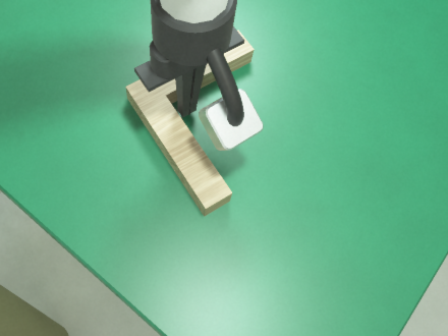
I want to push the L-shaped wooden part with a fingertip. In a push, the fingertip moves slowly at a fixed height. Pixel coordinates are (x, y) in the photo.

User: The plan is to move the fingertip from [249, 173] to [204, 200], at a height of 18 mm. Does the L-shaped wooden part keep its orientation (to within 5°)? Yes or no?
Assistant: No
